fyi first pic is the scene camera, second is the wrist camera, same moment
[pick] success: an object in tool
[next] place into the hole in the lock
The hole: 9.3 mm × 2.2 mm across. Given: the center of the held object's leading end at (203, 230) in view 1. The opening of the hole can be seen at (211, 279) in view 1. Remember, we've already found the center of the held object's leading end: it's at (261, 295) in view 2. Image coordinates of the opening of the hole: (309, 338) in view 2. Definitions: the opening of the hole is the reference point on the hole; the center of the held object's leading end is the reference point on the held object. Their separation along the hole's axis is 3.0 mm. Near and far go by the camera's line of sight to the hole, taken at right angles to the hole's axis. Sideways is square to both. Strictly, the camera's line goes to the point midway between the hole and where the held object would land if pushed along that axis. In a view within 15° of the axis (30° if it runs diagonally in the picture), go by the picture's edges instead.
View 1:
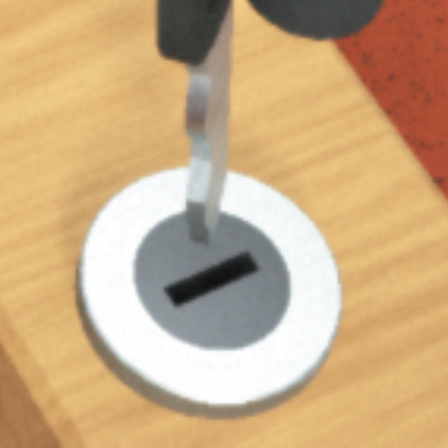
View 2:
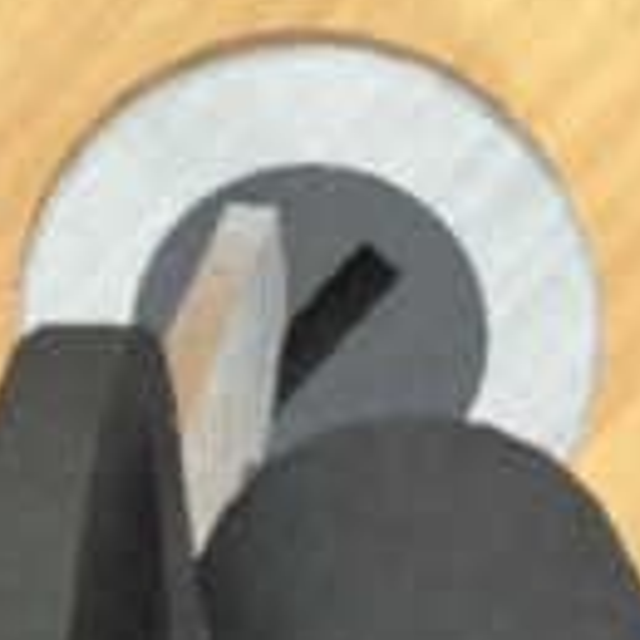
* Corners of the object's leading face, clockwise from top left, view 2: (237, 262), (284, 263), (285, 328), (238, 327)
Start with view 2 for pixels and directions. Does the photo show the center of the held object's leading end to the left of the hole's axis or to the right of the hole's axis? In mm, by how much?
Left, 1.6 mm
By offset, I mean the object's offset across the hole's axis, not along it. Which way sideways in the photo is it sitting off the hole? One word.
left
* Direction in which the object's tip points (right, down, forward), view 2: [0.17, -0.10, 0.98]
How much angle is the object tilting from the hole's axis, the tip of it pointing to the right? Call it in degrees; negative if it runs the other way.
8.4
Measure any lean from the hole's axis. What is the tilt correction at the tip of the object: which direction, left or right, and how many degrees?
Left, 8.4°
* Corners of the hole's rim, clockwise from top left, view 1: (162, 288), (247, 251), (260, 270), (175, 308)
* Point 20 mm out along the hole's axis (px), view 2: (344, 520)
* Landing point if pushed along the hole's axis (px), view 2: (258, 273)
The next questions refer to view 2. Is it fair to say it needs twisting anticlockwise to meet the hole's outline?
No
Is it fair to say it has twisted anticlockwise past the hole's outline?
Yes
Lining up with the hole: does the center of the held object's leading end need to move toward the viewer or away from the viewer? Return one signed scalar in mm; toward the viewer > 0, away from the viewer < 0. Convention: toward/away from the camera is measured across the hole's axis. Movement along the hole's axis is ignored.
-3.1
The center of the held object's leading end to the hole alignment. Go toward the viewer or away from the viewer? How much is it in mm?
Away, 3.1 mm
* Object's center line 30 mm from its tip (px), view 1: (209, 33)
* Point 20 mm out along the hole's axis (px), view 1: (247, 168)
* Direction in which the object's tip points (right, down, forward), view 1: [0.09, 0.70, 0.71]
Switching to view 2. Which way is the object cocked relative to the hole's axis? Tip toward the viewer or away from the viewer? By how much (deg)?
Away, 2.7°
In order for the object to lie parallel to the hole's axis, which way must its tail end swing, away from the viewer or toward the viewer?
Away
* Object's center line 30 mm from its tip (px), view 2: (158, 569)
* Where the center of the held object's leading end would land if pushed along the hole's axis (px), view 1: (198, 246)
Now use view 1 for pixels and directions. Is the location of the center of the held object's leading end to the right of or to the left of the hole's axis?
Left
